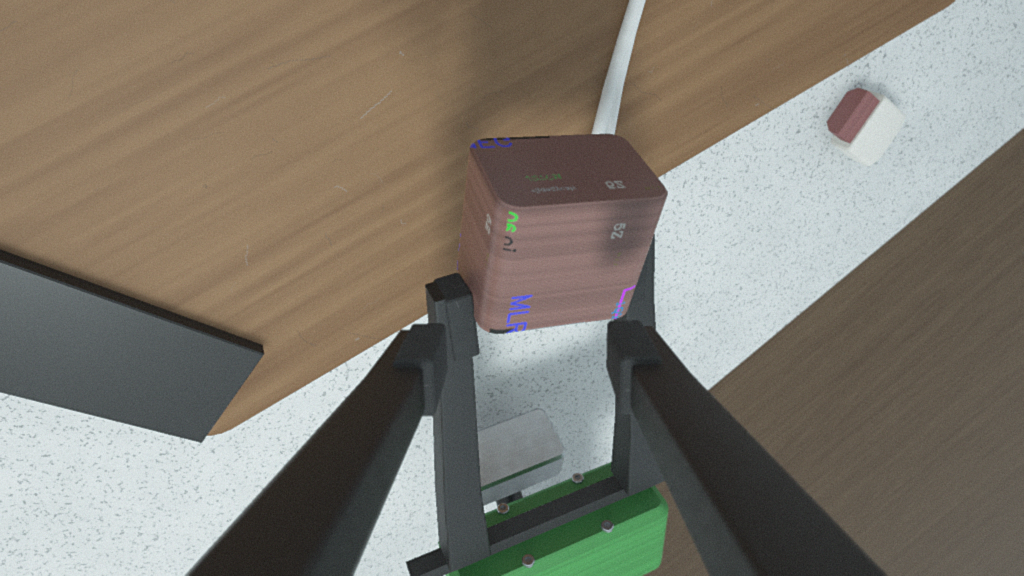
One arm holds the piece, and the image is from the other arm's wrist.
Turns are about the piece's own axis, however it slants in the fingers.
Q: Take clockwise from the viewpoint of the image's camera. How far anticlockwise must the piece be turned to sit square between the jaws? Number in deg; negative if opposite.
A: 6

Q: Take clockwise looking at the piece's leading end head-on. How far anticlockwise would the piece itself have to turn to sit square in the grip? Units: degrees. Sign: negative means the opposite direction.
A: 6
